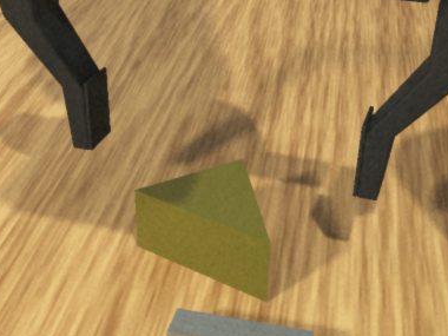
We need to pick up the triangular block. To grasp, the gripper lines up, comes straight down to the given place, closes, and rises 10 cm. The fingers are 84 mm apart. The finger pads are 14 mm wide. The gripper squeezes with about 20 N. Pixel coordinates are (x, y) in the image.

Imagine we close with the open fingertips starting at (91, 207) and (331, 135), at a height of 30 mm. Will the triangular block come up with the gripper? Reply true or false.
false
